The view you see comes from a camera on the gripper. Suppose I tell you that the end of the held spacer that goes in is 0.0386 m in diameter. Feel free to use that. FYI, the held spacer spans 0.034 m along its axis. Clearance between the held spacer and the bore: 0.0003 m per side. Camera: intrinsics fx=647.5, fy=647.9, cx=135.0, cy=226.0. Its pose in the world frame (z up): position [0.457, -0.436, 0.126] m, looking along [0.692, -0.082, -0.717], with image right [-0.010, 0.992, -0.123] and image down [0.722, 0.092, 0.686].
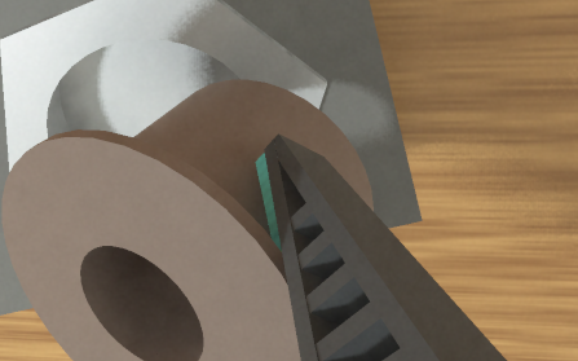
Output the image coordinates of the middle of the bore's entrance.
(152, 139)
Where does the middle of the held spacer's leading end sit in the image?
(258, 188)
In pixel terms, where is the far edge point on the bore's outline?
(152, 218)
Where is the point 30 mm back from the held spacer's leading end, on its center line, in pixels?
(154, 294)
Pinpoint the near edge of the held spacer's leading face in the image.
(277, 86)
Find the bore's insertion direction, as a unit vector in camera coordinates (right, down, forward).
[0.12, -0.69, 0.72]
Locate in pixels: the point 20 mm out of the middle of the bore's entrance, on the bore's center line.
(139, 212)
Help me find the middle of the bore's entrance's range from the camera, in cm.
11.9 cm
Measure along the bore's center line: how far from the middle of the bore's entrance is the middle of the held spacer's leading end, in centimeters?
1.10 cm
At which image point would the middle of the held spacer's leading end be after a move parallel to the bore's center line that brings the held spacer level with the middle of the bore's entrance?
(258, 149)
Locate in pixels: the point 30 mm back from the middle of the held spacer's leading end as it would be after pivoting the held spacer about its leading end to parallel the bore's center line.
(262, 332)
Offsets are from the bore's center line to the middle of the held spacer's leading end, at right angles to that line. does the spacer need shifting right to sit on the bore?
no
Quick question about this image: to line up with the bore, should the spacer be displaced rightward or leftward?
It should be displaced leftward.
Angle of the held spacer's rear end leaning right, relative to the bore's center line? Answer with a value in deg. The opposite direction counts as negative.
-30
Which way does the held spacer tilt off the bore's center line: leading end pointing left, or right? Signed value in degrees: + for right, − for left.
30
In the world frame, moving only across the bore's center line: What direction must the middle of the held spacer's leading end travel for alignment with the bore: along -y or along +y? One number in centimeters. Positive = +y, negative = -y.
-1.90
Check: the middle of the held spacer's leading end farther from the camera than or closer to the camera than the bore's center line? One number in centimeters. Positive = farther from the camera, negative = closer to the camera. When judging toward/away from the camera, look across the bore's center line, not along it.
0.07
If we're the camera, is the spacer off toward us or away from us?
away from us
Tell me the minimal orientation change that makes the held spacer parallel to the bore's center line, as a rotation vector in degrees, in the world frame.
[-30, 2, 0]
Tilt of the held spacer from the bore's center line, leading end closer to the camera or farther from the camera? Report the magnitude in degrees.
farther, 3°
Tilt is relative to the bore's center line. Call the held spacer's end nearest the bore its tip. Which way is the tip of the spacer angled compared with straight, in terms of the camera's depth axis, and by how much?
Away from the camera, 3°
